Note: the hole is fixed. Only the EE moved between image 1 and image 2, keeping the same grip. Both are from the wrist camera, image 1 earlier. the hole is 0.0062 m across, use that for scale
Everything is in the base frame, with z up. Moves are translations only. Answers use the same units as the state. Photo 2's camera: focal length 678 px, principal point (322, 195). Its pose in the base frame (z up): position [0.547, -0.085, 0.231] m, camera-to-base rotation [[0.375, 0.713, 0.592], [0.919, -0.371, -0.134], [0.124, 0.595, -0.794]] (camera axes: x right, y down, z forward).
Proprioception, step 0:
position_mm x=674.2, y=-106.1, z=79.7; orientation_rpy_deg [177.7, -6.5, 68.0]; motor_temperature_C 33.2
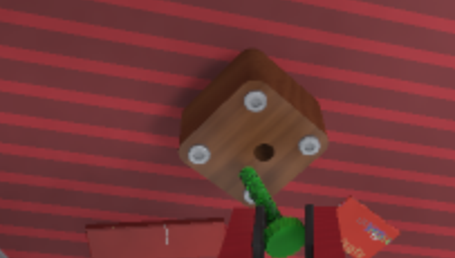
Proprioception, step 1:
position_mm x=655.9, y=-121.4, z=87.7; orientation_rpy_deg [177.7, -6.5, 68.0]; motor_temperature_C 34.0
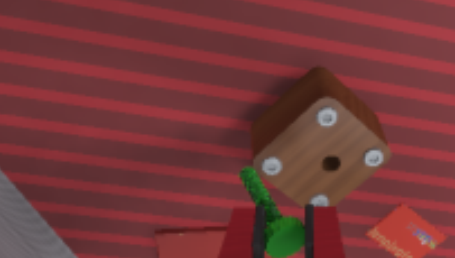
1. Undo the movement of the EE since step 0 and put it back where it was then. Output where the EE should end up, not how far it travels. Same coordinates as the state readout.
x=674.2, y=-106.1, z=79.7
